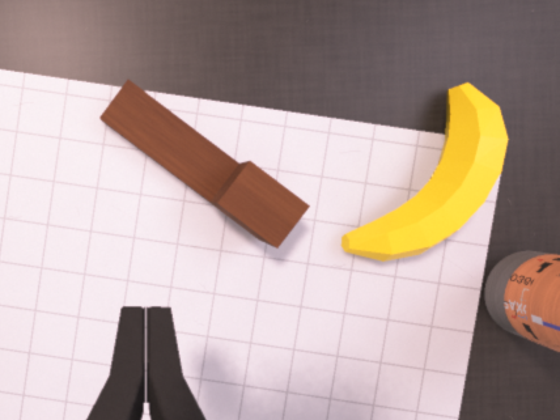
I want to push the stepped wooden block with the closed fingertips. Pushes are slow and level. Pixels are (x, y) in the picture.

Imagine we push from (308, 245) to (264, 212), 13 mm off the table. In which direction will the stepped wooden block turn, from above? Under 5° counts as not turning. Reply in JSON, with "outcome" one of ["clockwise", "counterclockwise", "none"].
{"outcome": "none"}
